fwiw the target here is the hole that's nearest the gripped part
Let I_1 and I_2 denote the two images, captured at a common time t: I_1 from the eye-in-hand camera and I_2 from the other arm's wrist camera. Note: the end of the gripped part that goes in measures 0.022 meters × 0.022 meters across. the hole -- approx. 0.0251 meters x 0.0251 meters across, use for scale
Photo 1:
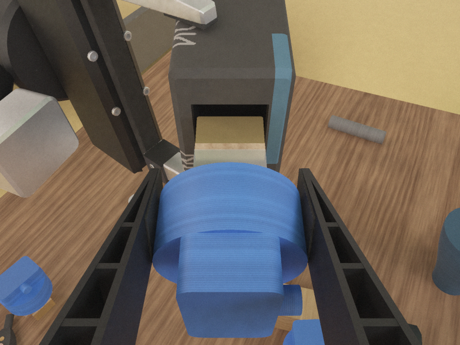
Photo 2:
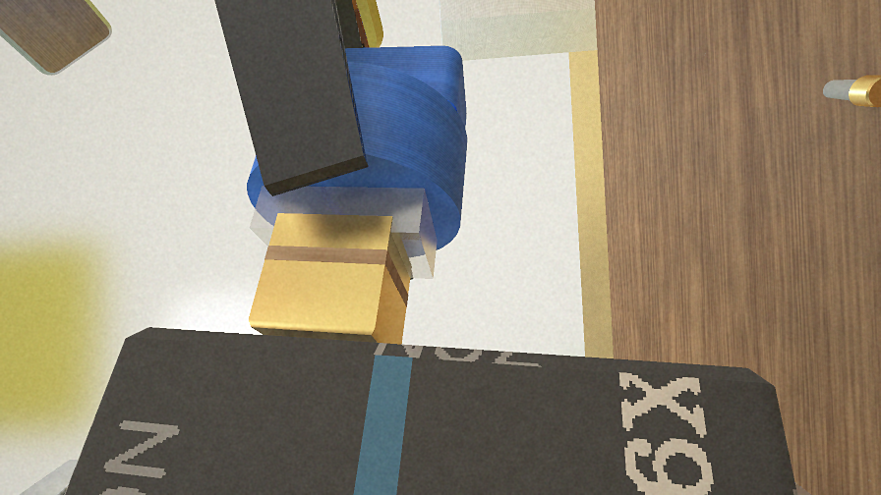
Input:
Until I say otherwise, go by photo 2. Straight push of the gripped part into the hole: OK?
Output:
Yes. It's lined up and straight, so guide it straight in.
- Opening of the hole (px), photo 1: [230, 130]
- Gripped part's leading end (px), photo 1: [229, 136]
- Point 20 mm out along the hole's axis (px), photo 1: [230, 175]
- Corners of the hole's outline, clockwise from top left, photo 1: [192, 105], [267, 105], [262, 152], [197, 152]
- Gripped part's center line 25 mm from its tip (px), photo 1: [229, 195]
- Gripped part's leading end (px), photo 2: [329, 347]
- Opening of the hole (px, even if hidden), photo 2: [326, 363]
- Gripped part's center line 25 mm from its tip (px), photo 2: [353, 228]
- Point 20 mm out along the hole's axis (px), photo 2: [346, 263]
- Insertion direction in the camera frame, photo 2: [-0.10, 0.90, -0.43]
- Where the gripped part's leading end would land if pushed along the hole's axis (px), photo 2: [326, 363]
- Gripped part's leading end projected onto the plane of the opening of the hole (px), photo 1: [229, 130]
